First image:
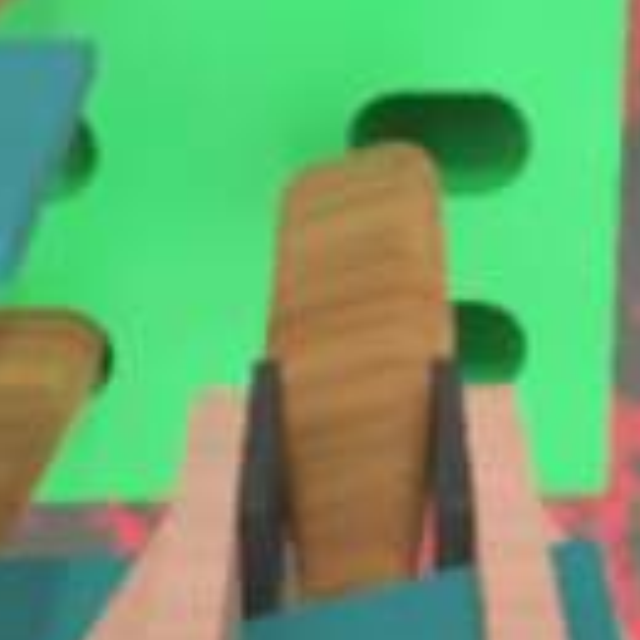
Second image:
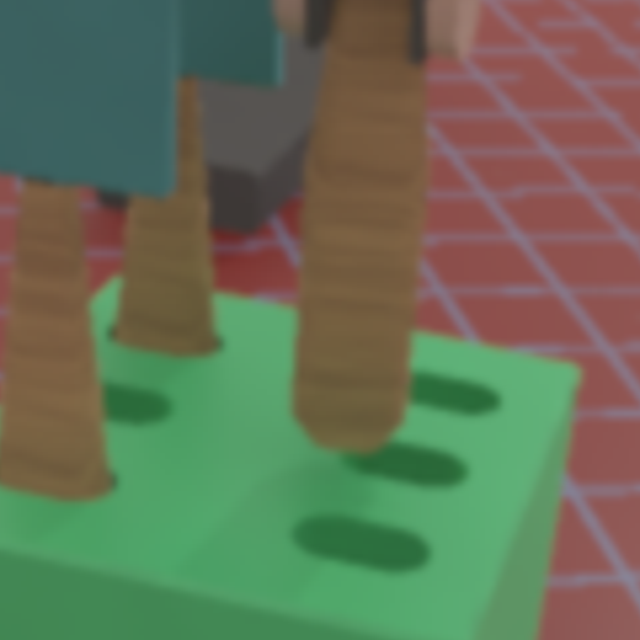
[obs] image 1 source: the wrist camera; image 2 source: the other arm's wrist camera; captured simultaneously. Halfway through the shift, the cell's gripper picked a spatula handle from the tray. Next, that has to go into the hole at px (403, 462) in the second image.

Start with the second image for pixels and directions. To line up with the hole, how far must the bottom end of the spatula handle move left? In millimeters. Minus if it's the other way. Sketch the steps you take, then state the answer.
Leading end at x=345, y=441, hole at x=403, y=462
Gap along the axis ≈ 2.5 mm
Pushed straight in, it lands at x=343, y=458
Its miss has a component of 60.0 px left
Scale that way ≈ 7.68 px/mm
Offset = 60.0 / 7.68 = 7.8 mm
So: -7.8

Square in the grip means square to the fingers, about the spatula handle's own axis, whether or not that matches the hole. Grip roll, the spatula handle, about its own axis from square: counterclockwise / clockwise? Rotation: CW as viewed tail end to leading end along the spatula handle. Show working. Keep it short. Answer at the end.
Across its leading end, its midline runs from x=311, y=439 to x=379, y=444
Square in the fingers, that would run from x=312, y=434 to x=378, y=448
So it's rolled about 15° counterclockwise
So: Counterclockwise

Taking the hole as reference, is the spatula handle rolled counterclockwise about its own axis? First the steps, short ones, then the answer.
Across its leading end, its midline runs from x=311, y=439 to x=379, y=444
Matched to the hole, that would run from x=312, y=434 to x=378, y=448
So it's rolled about 15° counterclockwise
So: Yes

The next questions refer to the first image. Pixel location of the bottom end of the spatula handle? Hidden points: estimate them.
x=359, y=178

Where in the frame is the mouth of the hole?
x=438, y=144

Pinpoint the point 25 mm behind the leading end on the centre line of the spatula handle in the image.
x=358, y=282

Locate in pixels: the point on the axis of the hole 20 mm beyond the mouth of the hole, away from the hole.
x=446, y=221

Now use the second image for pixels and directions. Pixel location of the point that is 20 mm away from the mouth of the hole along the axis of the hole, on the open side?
x=418, y=324

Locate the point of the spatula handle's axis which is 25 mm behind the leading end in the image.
x=360, y=266

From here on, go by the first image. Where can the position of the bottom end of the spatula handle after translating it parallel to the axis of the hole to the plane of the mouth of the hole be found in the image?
x=359, y=169
